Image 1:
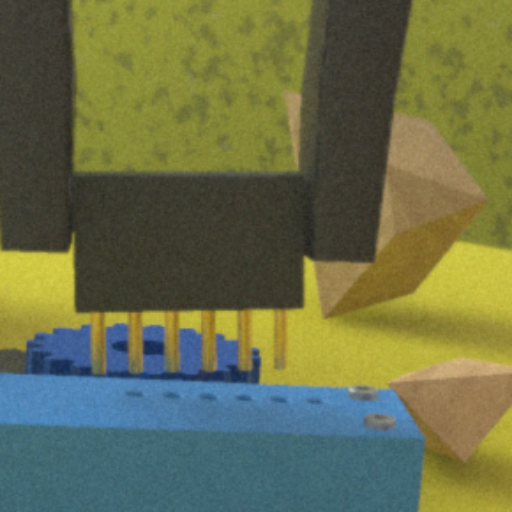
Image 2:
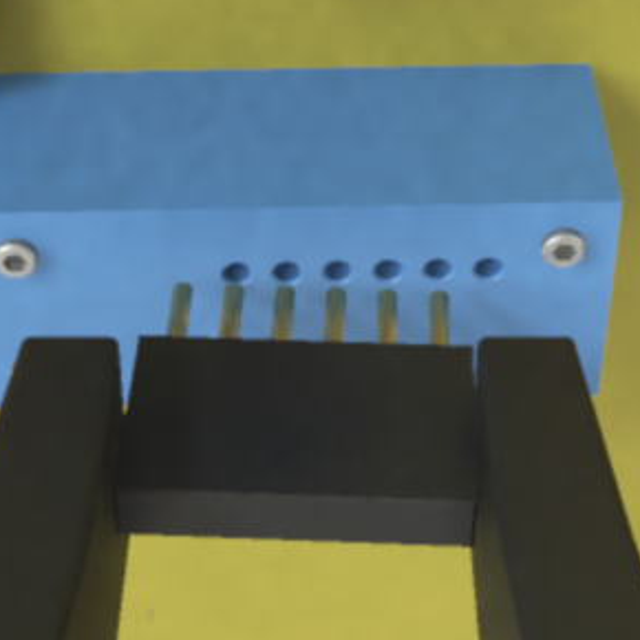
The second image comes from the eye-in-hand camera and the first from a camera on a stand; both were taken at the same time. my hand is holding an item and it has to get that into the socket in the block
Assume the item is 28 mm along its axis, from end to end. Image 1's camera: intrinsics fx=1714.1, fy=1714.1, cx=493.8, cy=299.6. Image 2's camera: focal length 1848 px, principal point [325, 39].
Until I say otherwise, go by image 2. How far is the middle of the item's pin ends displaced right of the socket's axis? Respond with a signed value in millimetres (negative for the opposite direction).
-5.3
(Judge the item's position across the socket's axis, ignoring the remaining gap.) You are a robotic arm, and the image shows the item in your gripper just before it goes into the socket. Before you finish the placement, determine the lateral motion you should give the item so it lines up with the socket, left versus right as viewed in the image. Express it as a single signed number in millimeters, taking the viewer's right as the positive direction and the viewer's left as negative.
+5.3 mm
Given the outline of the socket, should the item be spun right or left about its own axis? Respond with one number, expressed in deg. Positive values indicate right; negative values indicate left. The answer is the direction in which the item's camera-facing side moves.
0
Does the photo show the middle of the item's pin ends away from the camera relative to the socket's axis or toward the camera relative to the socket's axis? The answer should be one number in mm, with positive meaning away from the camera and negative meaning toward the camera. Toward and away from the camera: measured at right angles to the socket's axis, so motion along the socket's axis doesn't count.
-0.9
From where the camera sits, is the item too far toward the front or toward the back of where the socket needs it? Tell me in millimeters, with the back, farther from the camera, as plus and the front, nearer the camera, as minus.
-0.9 mm
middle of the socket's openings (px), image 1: [227, 397]
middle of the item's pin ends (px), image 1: [190, 370]
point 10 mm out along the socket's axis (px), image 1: [232, 328]
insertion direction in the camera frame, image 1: [-0.09, 0.98, 0.17]
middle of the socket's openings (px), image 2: [362, 272]
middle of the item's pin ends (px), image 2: [310, 293]
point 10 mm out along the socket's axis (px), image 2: [367, 344]
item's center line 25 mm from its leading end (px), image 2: [296, 492]
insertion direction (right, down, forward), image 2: [-0.03, -0.59, 0.81]
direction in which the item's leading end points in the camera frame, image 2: [0.04, -0.59, 0.80]
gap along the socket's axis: 3.6 mm
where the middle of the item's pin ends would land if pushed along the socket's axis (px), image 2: [310, 268]
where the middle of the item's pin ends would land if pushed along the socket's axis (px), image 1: [189, 394]
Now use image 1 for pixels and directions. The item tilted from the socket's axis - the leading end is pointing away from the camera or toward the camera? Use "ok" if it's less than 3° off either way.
ok
